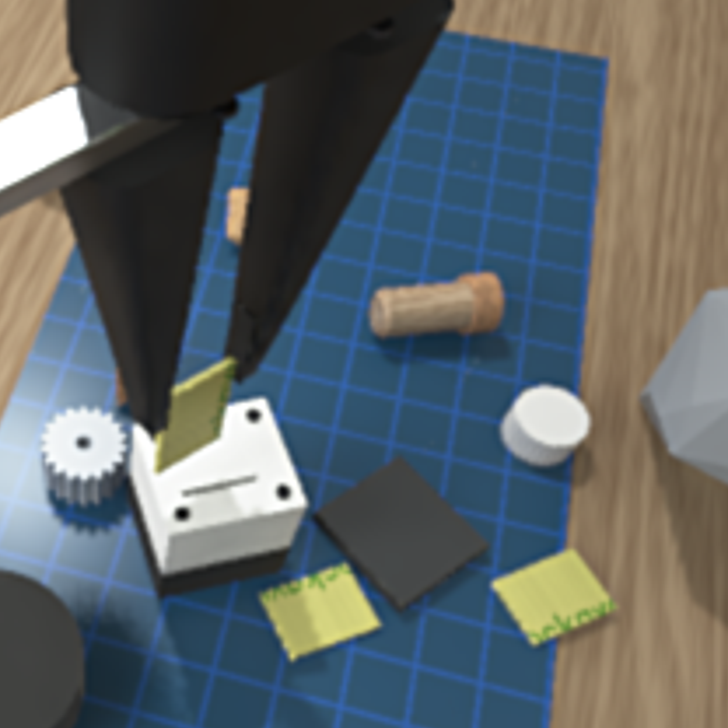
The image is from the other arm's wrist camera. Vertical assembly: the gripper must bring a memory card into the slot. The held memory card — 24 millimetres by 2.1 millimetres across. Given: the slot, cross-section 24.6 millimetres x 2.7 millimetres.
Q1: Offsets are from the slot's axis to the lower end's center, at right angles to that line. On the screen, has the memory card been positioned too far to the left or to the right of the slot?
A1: It has been positioned too far to the left.
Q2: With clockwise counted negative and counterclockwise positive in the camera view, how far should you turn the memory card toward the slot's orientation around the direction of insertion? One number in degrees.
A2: -22°
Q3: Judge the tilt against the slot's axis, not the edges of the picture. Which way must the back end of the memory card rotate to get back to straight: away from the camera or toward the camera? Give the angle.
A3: Toward the camera, 7°
